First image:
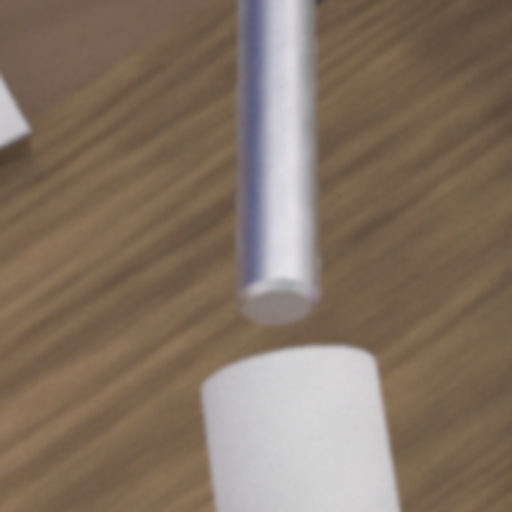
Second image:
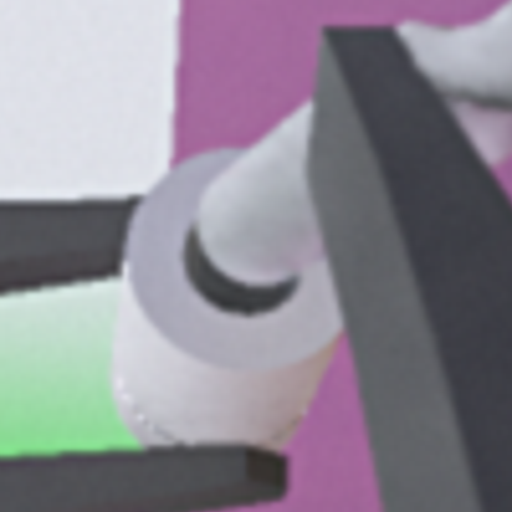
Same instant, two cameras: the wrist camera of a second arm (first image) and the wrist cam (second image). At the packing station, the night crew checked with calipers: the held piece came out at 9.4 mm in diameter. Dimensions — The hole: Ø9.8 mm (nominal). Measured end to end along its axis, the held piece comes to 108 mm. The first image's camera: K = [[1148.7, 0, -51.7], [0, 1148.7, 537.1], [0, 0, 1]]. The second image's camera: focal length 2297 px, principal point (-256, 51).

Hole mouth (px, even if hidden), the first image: (286, 379)
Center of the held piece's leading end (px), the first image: (277, 308)
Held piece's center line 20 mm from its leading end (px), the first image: (276, 163)
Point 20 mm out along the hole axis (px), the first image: (263, 216)
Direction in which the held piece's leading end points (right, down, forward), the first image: [-0.09, 0.94, -0.34]
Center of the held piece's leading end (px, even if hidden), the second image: (255, 225)
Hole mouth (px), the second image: (244, 257)
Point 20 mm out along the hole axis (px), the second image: (267, 175)
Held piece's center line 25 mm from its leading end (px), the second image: (336, 171)
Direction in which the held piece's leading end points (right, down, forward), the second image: [0.00, 0.22, 0.98]
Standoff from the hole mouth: 8.6 mm
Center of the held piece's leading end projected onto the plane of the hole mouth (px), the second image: (245, 259)
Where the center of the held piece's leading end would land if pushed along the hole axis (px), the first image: (287, 379)

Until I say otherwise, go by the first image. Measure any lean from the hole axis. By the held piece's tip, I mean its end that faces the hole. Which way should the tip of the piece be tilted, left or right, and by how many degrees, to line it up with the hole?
Right, 7 degrees

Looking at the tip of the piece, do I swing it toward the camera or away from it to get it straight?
Away

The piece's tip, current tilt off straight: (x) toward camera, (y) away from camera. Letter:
x

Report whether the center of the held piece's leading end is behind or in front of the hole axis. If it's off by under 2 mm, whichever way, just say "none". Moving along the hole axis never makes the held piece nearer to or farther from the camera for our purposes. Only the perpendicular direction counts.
none

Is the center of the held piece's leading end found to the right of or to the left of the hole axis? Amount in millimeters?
0.1 mm right

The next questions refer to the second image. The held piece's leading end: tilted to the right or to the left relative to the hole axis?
Left

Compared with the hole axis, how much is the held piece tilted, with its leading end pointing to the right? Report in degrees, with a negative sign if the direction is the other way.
-9
